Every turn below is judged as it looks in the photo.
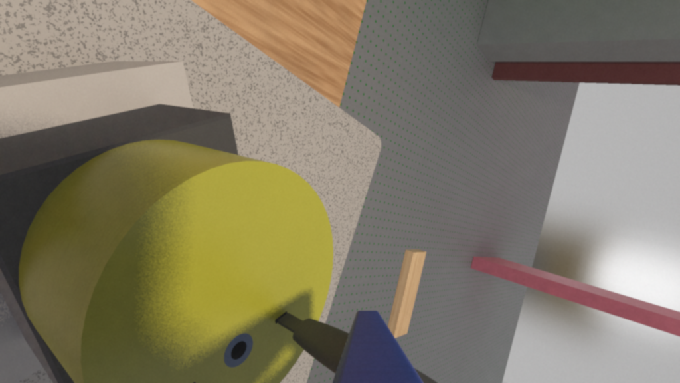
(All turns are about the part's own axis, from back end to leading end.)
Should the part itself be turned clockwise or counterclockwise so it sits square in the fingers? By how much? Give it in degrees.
8.2° clockwise
